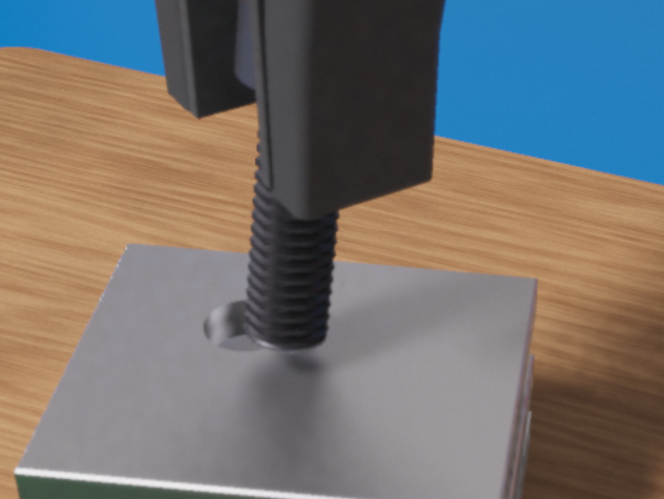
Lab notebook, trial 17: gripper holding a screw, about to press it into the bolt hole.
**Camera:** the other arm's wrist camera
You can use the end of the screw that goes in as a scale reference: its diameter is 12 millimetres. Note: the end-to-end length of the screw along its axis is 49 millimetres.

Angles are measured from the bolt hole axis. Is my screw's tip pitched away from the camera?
No.
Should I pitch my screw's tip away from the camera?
Yes.
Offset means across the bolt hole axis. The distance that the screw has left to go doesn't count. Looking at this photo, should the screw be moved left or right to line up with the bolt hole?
It should be moved left.
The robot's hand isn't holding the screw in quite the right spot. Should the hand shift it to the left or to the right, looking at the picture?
It should shift it to the left.
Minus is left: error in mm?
5 mm
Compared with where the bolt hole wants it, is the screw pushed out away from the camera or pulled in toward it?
Pulled in
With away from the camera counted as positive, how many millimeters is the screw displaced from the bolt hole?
-8 mm
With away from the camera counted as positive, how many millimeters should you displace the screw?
8 mm
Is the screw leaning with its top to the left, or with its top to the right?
Top to the right
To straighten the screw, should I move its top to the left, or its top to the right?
Top to the left
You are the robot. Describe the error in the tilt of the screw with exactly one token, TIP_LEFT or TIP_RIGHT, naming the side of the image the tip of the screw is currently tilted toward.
TIP_LEFT
